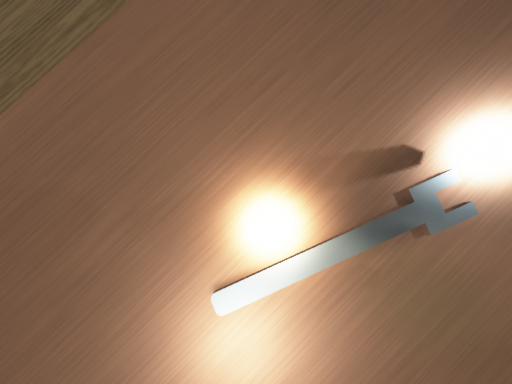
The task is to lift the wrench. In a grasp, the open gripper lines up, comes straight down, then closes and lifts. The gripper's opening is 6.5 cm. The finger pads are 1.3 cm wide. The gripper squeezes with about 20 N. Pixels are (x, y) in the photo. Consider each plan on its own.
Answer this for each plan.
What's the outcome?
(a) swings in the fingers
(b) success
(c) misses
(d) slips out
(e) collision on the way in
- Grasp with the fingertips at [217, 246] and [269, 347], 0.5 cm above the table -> b
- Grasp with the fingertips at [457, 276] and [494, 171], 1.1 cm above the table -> c
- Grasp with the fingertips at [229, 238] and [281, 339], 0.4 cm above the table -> b
